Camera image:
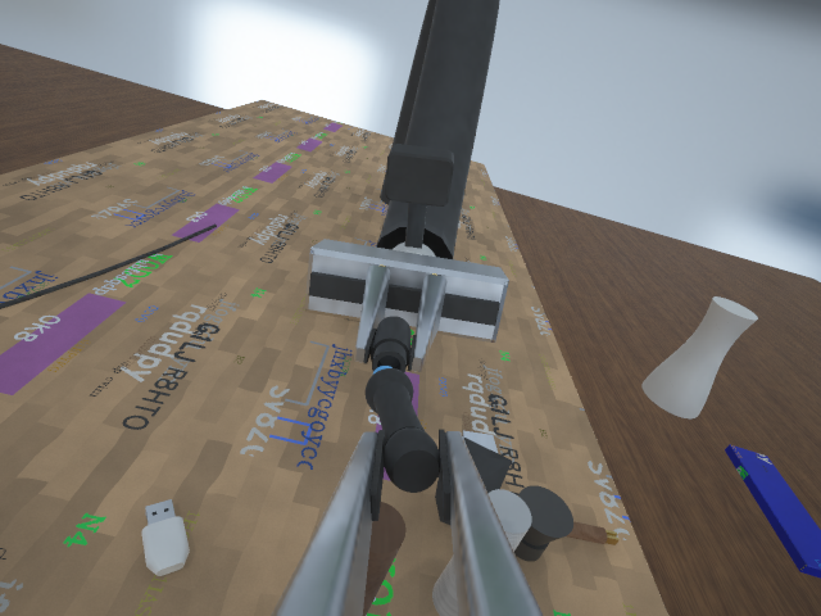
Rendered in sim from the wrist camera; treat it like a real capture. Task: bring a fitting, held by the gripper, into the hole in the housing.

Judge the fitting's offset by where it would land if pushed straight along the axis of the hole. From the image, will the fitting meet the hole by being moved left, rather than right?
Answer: No

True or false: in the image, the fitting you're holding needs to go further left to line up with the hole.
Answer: False

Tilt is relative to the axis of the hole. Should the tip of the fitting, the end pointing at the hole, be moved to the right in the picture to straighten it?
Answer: Yes

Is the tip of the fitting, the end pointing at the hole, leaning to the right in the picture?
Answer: No

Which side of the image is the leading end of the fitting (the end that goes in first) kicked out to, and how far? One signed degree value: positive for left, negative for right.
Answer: 10°

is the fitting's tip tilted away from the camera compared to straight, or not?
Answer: yes

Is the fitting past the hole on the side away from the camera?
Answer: No
